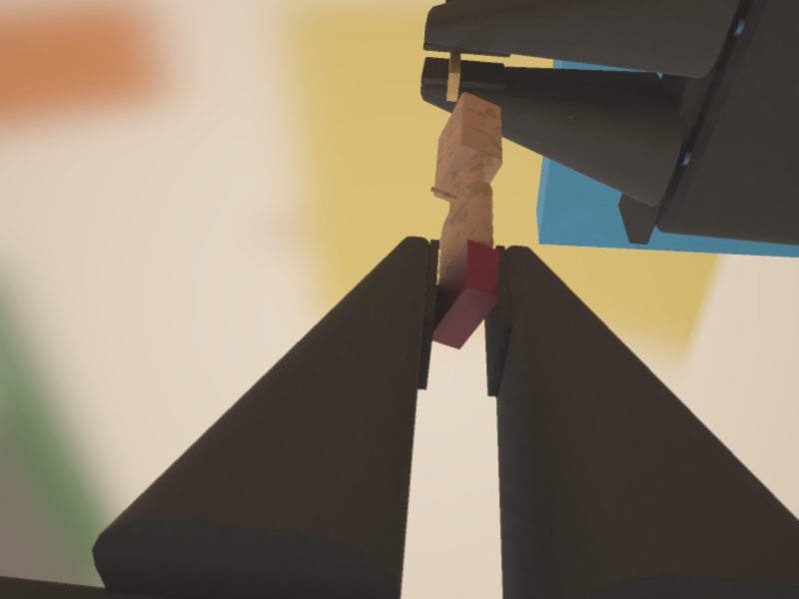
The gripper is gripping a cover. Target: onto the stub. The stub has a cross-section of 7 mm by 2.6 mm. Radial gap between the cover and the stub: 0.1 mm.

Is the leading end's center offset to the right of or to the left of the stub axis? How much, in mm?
4 mm right
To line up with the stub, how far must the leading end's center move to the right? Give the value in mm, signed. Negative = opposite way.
-4
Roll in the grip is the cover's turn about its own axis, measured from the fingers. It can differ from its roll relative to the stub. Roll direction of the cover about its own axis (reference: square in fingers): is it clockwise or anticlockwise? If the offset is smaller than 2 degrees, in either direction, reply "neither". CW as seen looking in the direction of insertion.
Clockwise
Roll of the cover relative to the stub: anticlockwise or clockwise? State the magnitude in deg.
19 degrees clockwise
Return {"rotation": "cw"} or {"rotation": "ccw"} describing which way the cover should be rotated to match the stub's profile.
{"rotation": "ccw"}
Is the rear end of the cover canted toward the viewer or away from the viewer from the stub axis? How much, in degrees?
6 degrees away
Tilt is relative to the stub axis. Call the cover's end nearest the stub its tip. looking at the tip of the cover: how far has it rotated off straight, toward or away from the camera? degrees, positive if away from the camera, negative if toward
-6°
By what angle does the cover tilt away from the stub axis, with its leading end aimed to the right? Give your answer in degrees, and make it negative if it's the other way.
0
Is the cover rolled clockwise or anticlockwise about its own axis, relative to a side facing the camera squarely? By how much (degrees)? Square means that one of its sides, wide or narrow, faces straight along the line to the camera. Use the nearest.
25 degrees clockwise
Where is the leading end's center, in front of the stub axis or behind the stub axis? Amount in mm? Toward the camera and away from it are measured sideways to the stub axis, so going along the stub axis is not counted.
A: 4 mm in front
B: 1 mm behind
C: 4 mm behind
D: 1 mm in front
C
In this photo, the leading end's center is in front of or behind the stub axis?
Behind
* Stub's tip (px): [453, 87]
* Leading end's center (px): [468, 123]
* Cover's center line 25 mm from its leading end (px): [466, 188]
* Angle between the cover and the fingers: 10 degrees
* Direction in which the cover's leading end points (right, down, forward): [0.09, -0.73, 0.67]
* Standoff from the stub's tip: 12 mm
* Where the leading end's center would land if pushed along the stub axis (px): [469, 102]
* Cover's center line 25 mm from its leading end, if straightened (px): [468, 178]
